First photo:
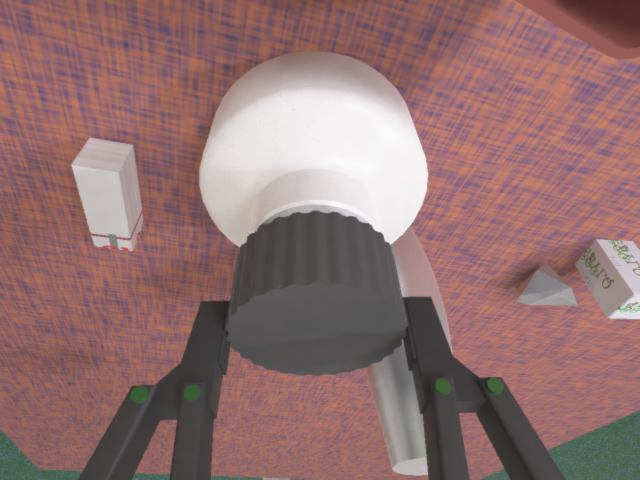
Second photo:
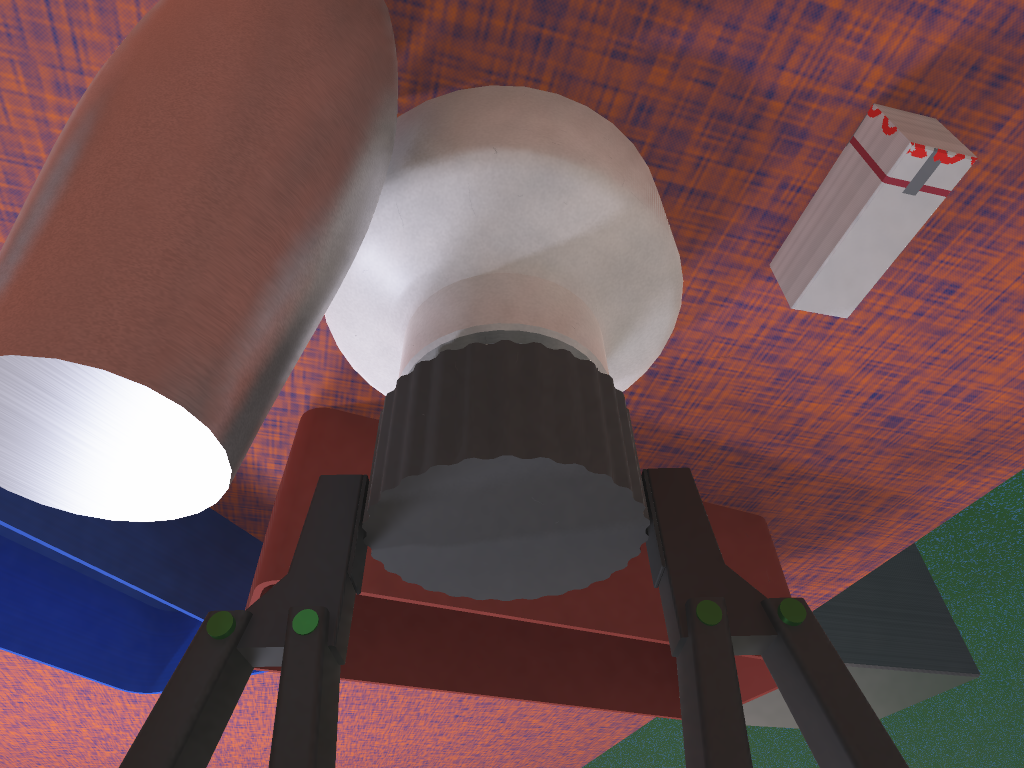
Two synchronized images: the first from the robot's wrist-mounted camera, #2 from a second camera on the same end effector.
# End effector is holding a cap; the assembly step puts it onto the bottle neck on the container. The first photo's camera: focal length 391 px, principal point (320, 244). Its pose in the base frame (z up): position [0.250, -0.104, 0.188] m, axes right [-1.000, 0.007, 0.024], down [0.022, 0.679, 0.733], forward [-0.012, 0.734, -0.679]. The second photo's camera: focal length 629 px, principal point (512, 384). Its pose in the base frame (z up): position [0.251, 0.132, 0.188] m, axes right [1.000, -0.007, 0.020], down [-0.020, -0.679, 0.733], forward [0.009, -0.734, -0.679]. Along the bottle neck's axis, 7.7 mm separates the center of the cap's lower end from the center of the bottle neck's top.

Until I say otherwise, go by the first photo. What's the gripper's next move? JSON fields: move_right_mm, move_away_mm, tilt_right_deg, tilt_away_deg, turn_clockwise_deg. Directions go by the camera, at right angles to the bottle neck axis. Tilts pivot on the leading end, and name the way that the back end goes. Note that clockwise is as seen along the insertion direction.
{"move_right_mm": 0.1, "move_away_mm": 0.0, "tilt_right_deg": 0, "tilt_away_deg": 0, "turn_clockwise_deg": 0}
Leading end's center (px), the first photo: (315, 268)
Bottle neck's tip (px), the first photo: (315, 253)
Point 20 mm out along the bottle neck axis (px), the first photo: (316, 294)
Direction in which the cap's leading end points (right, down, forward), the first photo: [-0.03, -0.73, 0.68]
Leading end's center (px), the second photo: (505, 430)
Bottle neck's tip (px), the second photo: (504, 406)
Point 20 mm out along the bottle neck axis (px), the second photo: (505, 472)
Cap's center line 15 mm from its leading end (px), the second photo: (505, 482)
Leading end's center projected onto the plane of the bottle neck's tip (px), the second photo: (504, 406)
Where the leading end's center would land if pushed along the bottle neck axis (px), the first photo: (315, 253)
